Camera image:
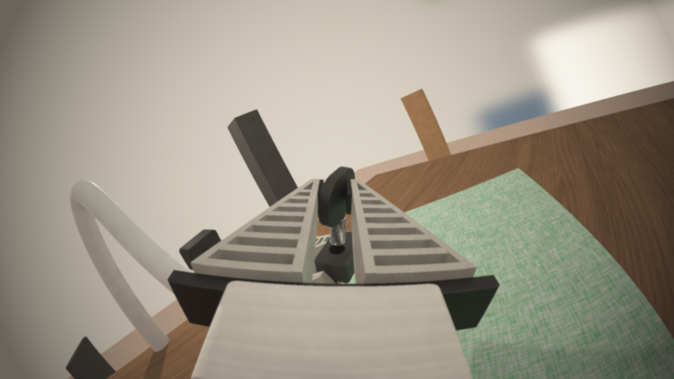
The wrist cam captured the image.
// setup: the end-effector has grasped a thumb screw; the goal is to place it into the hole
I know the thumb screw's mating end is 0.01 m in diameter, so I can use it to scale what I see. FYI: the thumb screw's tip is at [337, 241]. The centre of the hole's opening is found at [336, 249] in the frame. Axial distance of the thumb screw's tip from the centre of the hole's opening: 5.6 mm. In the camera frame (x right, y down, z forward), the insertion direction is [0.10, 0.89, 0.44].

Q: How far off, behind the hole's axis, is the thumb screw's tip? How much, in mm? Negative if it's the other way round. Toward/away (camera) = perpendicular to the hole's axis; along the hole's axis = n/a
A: 1

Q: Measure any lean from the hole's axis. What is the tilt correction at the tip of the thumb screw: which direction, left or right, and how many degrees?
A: Right, 7°

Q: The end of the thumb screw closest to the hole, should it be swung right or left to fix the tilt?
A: It should be swung right.

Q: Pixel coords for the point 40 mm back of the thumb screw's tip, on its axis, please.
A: [338, 185]

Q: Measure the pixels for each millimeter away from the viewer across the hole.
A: 0.9

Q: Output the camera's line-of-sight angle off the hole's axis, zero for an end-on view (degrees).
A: 51 deg

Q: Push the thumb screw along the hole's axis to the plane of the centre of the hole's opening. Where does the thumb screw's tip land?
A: [338, 248]
